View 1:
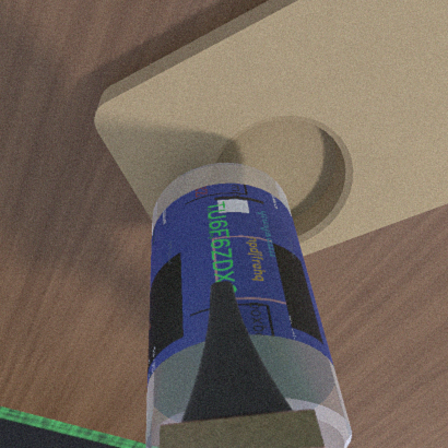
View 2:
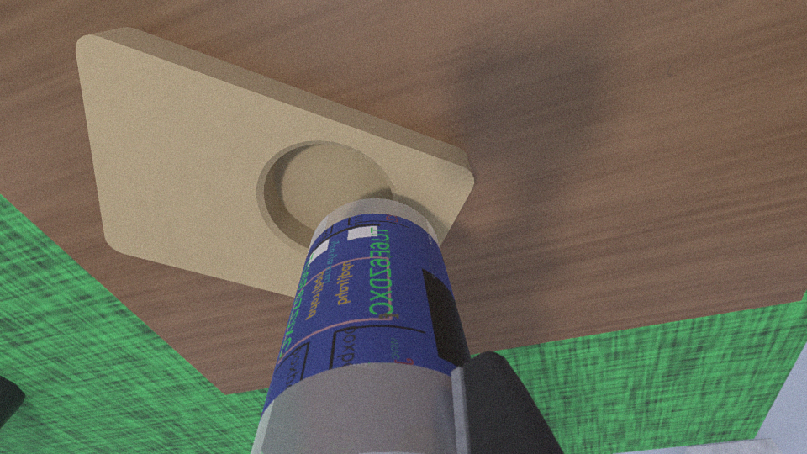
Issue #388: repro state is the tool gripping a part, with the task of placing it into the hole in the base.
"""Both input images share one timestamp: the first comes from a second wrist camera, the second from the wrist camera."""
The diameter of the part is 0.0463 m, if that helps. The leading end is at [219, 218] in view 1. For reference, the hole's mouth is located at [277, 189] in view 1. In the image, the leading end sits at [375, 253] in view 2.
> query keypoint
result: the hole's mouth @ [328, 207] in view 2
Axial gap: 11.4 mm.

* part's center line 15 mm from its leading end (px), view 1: [223, 247]
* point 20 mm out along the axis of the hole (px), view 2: [316, 241]
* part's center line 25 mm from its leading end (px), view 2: [375, 299]
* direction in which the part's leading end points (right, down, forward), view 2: [-0.07, -0.50, 0.86]
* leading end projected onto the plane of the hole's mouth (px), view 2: [377, 234]
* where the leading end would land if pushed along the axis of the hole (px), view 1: [217, 201]

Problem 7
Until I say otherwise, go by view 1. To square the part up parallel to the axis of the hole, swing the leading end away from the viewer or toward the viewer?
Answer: away

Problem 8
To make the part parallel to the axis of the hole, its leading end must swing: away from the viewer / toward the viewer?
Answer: away

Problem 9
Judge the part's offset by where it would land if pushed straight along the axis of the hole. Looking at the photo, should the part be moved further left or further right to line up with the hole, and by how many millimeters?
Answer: Further right, 21.5 mm

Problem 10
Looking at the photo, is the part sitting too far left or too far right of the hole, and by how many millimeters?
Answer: Too far left, 21.5 mm

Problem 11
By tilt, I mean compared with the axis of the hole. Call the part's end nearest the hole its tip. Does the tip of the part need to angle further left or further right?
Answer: Further left

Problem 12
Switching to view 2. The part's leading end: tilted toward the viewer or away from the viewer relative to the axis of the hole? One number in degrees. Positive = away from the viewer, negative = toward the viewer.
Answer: +7

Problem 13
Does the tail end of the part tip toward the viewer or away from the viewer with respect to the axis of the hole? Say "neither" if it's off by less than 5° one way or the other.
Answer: toward
